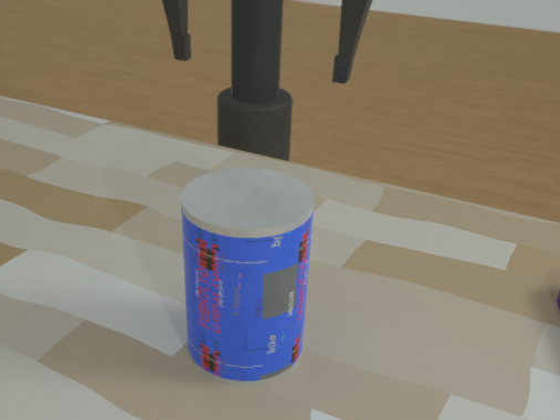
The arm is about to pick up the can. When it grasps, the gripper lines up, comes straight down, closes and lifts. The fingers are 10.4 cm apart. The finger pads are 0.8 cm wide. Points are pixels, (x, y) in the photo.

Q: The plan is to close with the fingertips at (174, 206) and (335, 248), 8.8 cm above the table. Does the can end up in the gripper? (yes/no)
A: yes
